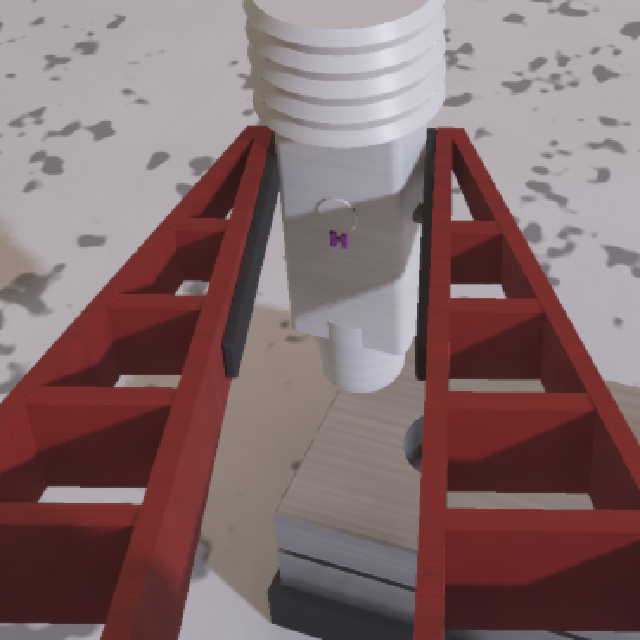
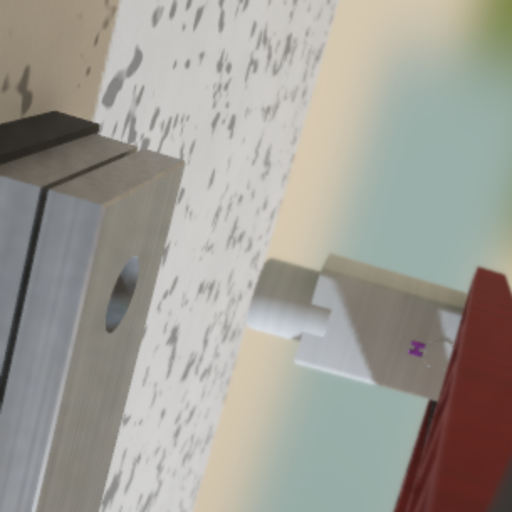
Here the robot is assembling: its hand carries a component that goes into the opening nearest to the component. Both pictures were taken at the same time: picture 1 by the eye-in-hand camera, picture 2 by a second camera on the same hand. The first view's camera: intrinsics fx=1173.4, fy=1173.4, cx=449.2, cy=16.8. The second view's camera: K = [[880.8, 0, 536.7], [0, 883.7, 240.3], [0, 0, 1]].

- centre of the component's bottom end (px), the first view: [362, 362]
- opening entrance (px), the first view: [447, 444]
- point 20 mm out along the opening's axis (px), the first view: [447, 338]
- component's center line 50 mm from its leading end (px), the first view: [345, 21]
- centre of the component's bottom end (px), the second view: [258, 291]
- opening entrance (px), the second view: [122, 294]
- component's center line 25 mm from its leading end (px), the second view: [423, 338]
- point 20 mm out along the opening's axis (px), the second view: [253, 330]
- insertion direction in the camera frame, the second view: [-0.94, -0.29, -0.16]
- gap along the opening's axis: 20 mm
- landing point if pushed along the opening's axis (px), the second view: [118, 252]
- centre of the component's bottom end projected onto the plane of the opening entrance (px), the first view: [367, 468]

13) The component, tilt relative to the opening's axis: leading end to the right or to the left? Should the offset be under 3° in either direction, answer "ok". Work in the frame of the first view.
ok

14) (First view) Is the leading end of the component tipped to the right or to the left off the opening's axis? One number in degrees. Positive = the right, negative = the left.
0

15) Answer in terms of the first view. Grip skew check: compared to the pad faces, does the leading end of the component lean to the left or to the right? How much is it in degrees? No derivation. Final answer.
0°

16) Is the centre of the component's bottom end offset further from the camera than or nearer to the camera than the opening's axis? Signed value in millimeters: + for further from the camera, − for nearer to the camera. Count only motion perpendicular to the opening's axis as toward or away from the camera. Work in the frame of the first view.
-4

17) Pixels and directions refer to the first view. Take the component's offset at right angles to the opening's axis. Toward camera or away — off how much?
4 mm toward the camera.

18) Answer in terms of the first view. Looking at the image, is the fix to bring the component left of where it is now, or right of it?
The fix is to bring it right.

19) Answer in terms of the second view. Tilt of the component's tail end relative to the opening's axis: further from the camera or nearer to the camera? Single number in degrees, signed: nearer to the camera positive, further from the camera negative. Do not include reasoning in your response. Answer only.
0
